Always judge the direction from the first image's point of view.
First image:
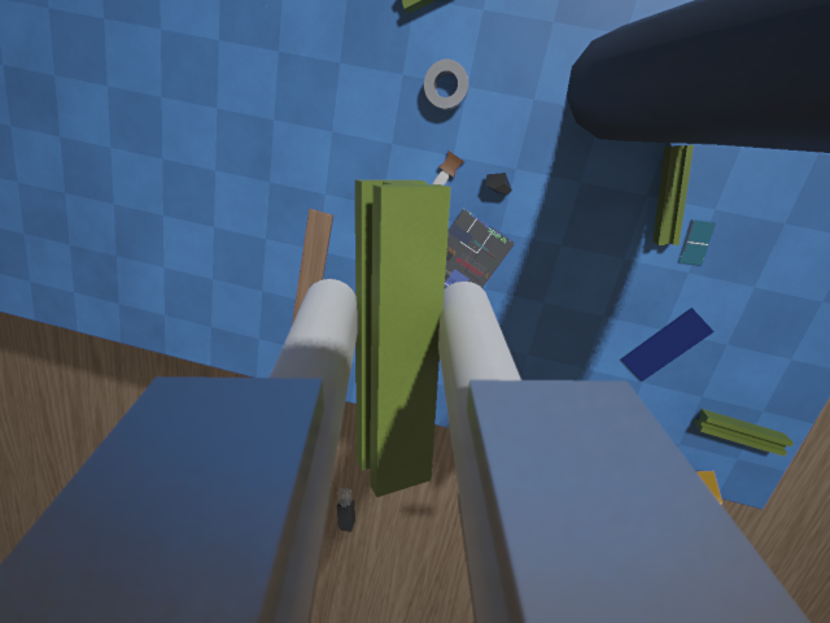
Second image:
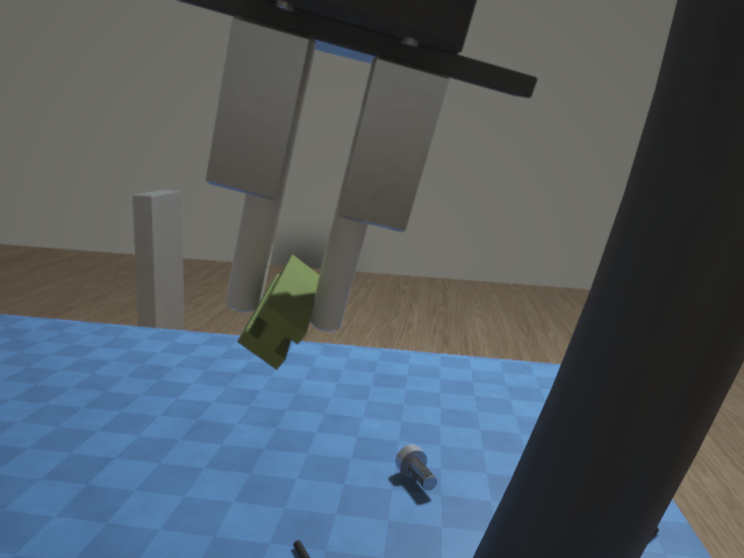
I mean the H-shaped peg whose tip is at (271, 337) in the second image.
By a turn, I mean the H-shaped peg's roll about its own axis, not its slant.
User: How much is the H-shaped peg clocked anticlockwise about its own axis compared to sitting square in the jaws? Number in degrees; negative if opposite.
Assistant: 24
